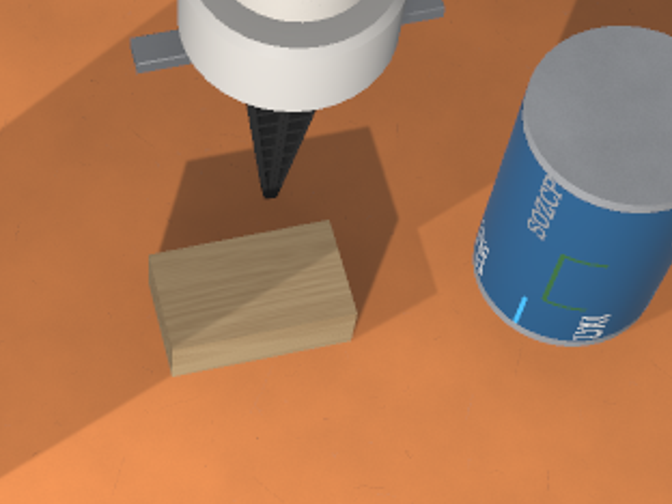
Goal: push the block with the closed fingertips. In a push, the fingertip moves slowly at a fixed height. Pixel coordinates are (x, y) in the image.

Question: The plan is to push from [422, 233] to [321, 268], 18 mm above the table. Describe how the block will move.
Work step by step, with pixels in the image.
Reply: In the image, it goes mostly left.
The center of mass is at [250, 298]. Projected to the push's height, it's at [251, 291].
The push's line passes through the center of mass.
Pushing left, through the center of mass, slides it with almost no turn.
Answer: It slides along with almost no turn.
